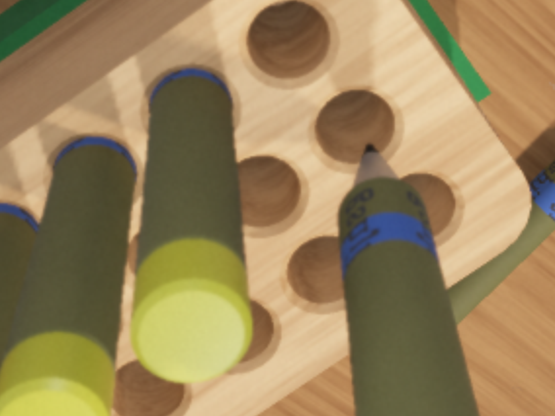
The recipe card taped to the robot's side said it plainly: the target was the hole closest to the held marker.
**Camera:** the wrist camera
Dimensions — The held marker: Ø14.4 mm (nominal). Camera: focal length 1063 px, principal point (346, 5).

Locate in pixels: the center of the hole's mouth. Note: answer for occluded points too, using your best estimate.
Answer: (356, 130)

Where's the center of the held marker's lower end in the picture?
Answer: (369, 147)

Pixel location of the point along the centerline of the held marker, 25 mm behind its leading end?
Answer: (381, 214)

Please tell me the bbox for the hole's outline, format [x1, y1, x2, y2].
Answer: [315, 92, 396, 167]

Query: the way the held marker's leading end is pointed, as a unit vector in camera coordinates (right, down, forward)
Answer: [-0.05, -0.31, 0.95]

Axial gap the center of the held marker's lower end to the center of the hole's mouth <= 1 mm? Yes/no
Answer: Yes

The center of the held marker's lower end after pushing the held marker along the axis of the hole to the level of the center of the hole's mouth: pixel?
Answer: (369, 146)

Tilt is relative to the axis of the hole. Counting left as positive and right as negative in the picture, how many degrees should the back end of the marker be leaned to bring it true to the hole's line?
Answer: -4°

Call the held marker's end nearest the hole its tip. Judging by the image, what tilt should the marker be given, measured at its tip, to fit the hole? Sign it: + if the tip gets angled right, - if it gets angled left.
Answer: -4°

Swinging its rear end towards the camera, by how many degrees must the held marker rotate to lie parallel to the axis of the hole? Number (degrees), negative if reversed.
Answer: -2

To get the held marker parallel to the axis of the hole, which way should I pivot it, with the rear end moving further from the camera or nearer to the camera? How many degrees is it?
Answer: Further, 2 degrees

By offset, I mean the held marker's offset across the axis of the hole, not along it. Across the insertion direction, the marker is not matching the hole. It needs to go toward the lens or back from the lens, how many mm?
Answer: Toward the lens, 4.0 mm.
